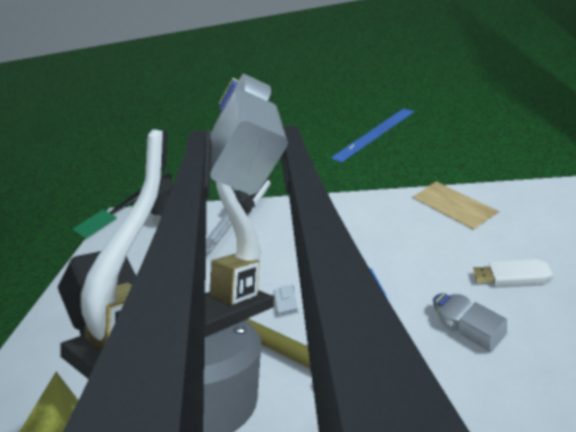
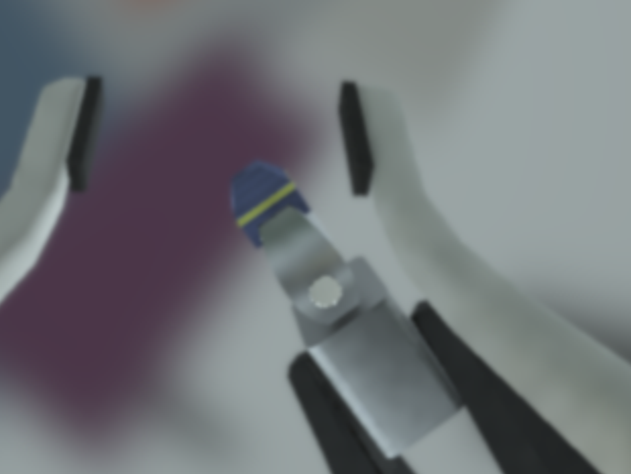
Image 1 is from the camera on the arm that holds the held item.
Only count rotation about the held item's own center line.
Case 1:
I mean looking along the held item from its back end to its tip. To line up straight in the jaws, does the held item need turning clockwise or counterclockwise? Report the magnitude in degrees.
31° counterclockwise

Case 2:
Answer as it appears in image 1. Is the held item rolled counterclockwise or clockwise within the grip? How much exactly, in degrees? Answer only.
31° clockwise

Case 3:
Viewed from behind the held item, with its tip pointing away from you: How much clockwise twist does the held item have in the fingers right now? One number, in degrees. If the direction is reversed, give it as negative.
31
